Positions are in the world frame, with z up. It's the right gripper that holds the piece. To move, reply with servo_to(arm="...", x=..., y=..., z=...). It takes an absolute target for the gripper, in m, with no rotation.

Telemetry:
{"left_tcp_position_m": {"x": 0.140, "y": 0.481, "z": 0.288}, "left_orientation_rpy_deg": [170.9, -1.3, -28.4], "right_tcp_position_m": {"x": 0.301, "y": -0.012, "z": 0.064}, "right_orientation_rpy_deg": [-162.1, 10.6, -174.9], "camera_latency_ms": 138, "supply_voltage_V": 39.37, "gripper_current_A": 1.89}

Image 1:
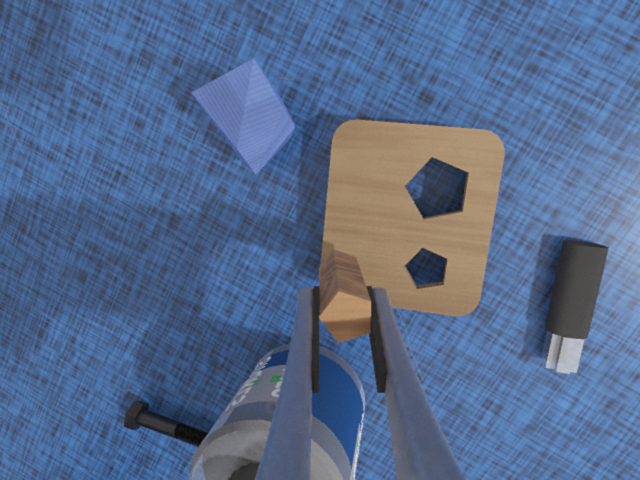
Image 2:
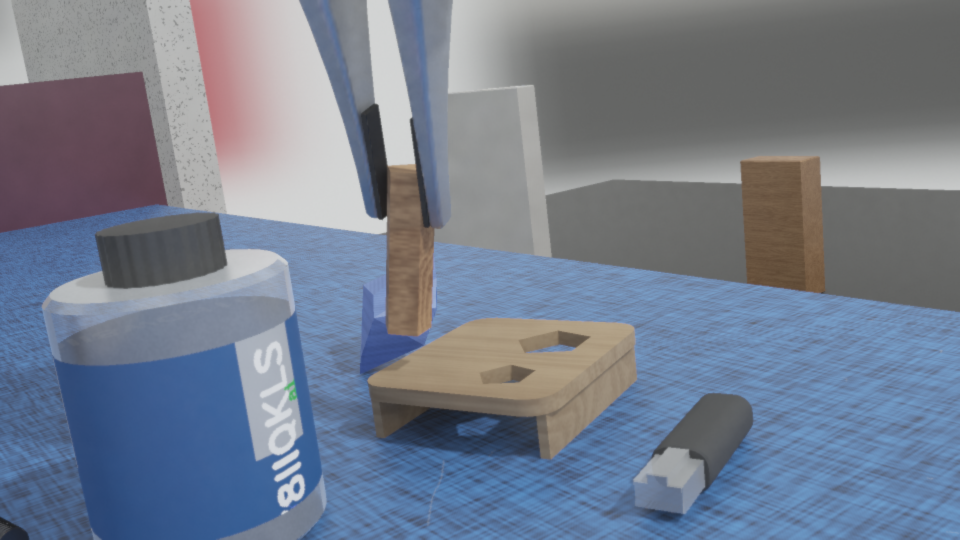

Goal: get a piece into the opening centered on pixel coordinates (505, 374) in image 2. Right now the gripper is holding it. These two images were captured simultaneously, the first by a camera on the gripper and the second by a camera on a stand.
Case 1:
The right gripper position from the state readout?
{"x": 0.301, "y": -0.012, "z": 0.064}
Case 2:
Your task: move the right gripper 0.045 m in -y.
servo_to(arm="right", x=0.301, y=-0.057, z=0.064)
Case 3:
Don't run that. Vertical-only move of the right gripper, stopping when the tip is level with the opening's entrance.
servo_to(arm="right", x=0.301, y=-0.012, z=0.051)
